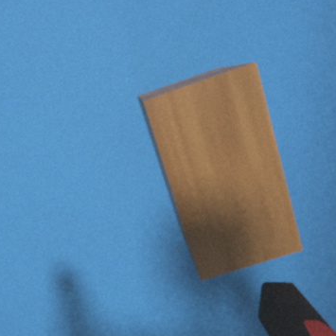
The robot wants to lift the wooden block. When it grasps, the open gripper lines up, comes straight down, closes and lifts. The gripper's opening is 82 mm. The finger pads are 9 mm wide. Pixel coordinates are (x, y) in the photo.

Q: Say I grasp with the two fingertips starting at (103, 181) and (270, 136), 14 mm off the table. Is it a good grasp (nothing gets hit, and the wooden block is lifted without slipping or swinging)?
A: Yes
